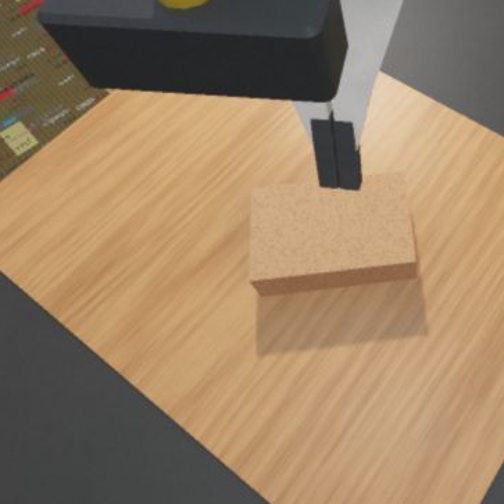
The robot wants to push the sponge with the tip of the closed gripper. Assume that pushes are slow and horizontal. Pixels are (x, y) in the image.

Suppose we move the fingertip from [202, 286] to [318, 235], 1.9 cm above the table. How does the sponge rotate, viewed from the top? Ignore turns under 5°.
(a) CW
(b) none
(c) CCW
b
